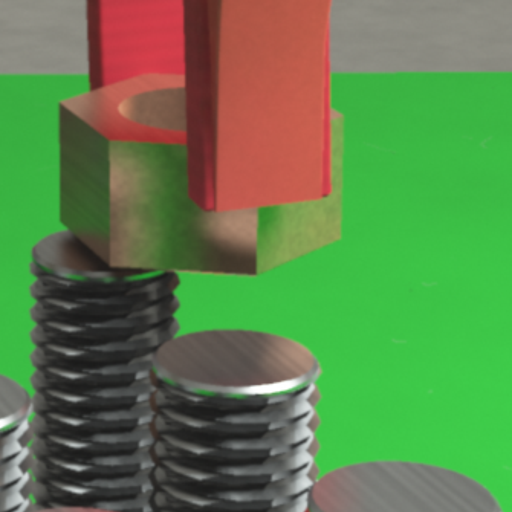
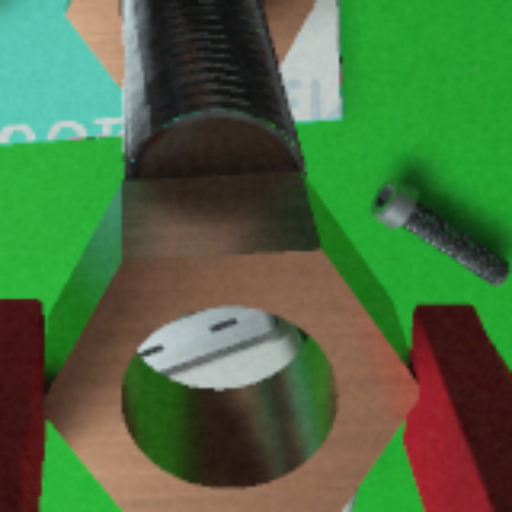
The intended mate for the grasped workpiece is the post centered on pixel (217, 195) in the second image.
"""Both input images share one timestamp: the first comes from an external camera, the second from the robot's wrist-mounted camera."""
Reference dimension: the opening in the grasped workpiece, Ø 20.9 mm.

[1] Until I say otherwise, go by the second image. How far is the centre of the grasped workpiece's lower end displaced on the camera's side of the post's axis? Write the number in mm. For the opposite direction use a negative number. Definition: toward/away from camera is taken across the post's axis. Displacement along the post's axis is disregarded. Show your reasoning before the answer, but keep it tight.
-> The second image: leading end at [218, 307], post at [217, 195]
The first image: leading end at [198, 231], post at [104, 248]
Let g be the gap along the axis, d the offset away from the second image's camera, and s the offset to the right in the second image
s ≈ -1.4 mm
In the second image it looks 11.9 mm out along the axis: 0.46 g + 0.89 d + 0.01 s = 11.9
In the first image it looks 2.3 mm out along the axis: 0.94 g + 0.14 d + 0.3 s = 2.3
Solving: g = 1.0 mm, d = 12.9 mm
Answer: -12.9
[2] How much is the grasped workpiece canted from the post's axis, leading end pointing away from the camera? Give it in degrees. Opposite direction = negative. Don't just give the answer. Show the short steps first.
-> If it were straight, the grasped workpiece would be seen about 32° from end-on
It's seen about 32° from end-on
Its tail end leans 32 - 32 = 0°
Answer: 0
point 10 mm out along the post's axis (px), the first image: [104, 176]
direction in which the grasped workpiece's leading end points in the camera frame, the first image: [0.03, 0.97, 0.24]
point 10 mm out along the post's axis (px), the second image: [223, 241]
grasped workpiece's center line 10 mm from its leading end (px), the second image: [224, 359]
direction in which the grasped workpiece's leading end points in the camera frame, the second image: [0.05, -0.35, 0.93]
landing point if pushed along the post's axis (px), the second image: [217, 302]
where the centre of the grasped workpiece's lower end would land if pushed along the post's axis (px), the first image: [198, 239]
